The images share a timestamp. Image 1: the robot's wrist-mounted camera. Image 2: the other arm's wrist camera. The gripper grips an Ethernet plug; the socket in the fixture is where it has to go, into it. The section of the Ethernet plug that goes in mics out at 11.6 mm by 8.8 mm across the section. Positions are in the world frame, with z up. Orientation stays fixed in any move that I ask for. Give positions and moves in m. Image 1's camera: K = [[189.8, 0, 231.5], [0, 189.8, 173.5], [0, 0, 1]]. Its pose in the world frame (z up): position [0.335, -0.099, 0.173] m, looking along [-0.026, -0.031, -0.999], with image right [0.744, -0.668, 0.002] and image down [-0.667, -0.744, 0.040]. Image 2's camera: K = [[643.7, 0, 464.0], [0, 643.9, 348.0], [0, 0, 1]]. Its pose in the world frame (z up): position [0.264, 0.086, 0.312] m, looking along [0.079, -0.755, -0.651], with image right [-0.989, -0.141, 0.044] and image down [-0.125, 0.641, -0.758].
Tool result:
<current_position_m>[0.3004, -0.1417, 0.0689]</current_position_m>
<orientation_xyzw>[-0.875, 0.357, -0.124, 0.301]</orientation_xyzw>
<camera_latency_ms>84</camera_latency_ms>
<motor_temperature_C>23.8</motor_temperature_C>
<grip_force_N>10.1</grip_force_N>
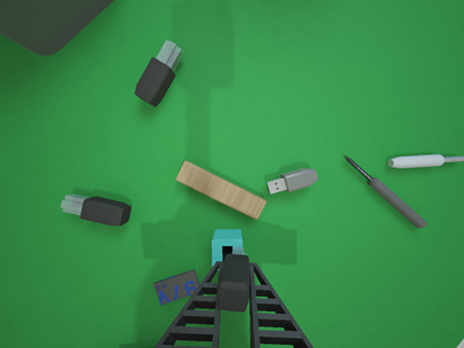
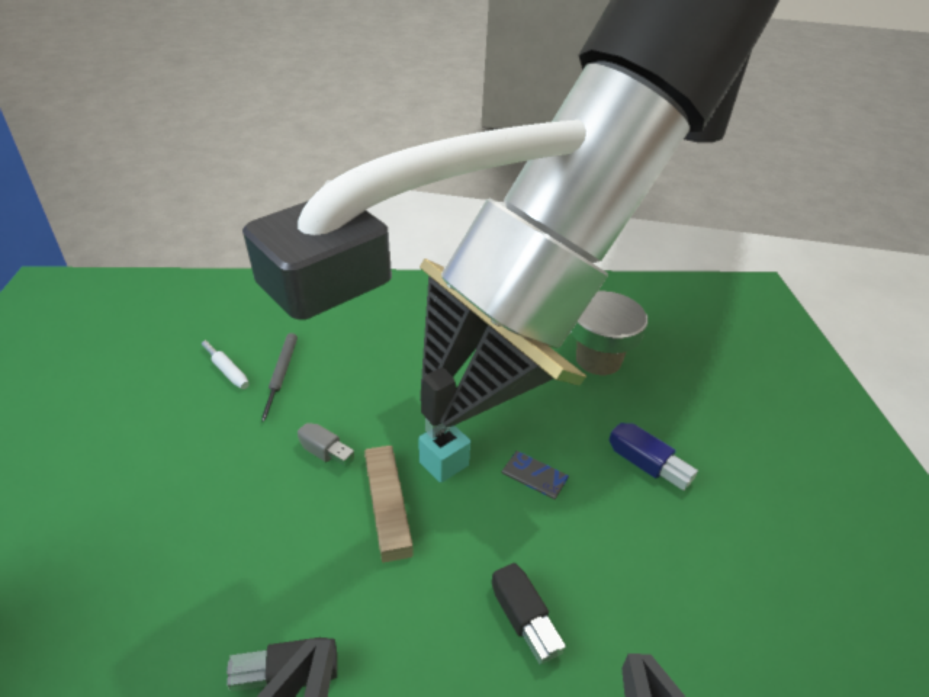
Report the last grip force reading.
10.1 N
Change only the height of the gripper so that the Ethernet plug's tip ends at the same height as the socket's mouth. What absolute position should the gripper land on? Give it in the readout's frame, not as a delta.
[0.3004, -0.1417, 0.0682]
